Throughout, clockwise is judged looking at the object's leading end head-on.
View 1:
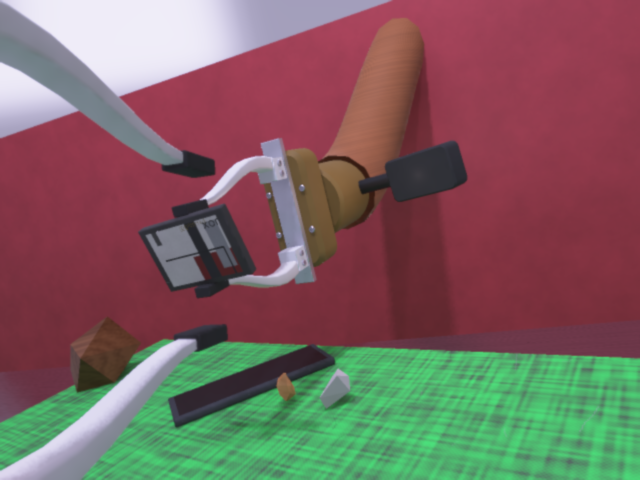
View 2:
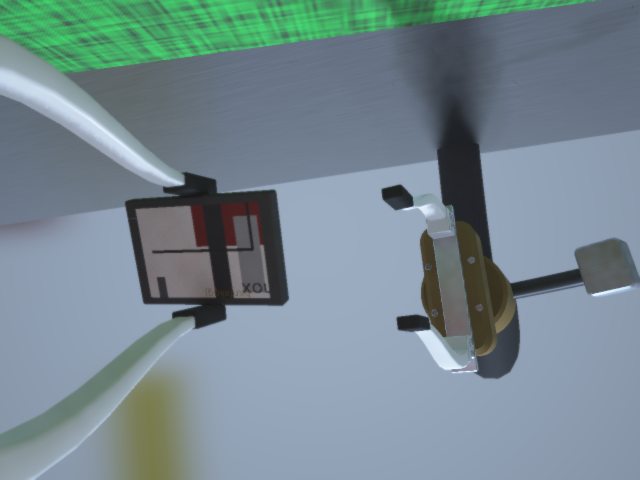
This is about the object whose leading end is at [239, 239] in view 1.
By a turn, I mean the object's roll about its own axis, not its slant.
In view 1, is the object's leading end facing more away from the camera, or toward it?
toward
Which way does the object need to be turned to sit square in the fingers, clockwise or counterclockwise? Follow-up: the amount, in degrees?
clockwise, 14°
